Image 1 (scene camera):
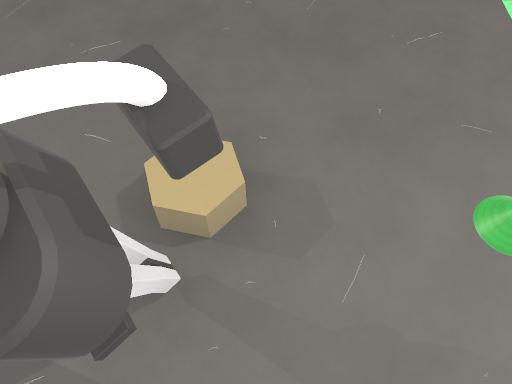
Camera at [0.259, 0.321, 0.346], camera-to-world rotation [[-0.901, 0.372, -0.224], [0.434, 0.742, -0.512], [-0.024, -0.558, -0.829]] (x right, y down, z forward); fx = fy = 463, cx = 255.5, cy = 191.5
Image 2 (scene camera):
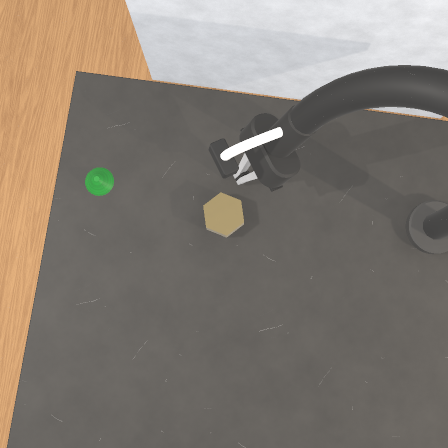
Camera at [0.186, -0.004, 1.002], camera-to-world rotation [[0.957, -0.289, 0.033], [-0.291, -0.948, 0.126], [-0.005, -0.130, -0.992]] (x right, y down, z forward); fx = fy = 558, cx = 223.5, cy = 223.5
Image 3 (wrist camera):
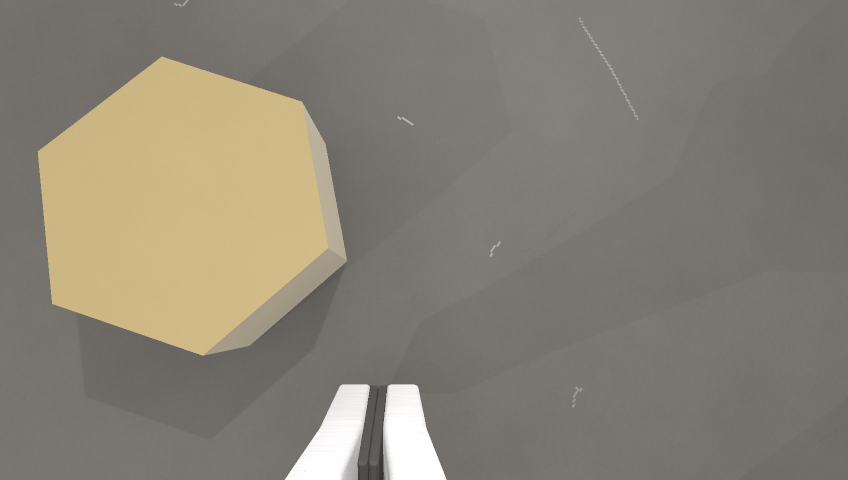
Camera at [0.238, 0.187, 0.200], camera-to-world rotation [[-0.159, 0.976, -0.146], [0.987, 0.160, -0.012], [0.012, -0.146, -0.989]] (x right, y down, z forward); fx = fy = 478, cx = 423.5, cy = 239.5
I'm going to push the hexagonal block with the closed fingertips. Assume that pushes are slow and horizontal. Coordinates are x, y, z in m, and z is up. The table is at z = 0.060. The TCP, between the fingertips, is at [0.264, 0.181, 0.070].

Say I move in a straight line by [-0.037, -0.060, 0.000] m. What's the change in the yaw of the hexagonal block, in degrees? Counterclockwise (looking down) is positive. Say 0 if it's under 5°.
-32
